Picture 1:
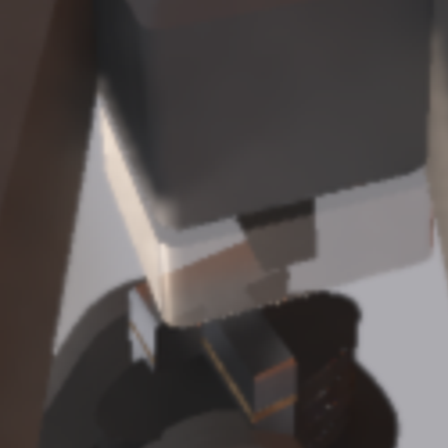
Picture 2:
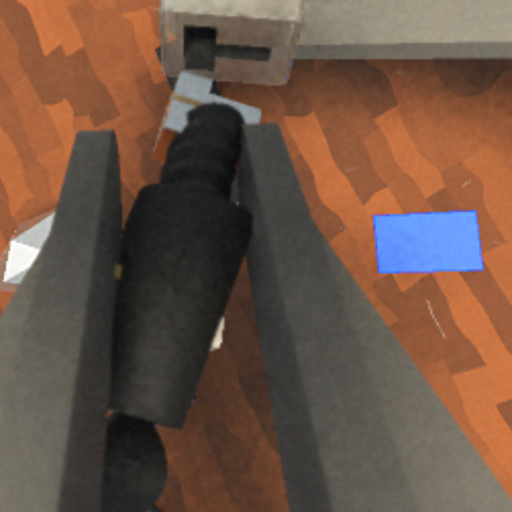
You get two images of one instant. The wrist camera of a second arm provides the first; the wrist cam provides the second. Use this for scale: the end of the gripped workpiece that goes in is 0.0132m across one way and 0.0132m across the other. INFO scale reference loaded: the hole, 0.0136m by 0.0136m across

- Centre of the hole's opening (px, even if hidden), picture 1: (260, 212)
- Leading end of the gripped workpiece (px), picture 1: (234, 311)
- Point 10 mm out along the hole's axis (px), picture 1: (264, 312)
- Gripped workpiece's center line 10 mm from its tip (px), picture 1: (233, 390)
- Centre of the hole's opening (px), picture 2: (227, 51)
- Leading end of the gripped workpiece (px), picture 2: (216, 101)
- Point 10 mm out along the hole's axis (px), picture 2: (222, 108)
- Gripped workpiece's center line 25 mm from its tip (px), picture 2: (172, 265)
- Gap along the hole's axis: 10 mm
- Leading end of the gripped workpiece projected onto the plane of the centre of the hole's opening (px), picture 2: (221, 43)
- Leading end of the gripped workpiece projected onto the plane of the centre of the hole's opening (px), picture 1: (229, 211)
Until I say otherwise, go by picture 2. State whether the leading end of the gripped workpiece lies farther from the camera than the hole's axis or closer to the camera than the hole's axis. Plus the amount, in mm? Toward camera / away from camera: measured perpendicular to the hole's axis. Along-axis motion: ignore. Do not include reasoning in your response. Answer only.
2 mm closer
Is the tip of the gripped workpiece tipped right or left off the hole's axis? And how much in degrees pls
9 degrees right
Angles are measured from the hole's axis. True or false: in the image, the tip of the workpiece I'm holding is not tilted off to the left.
True
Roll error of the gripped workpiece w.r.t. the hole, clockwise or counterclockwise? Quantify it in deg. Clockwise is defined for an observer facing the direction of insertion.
11 degrees clockwise
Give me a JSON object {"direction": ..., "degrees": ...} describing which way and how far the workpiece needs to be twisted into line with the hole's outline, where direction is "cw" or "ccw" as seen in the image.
{"direction": "ccw", "degrees": 11}
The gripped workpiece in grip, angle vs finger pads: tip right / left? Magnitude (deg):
17 degrees right
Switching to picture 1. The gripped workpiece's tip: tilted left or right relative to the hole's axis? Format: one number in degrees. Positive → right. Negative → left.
3
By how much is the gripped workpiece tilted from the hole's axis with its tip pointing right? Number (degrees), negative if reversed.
3
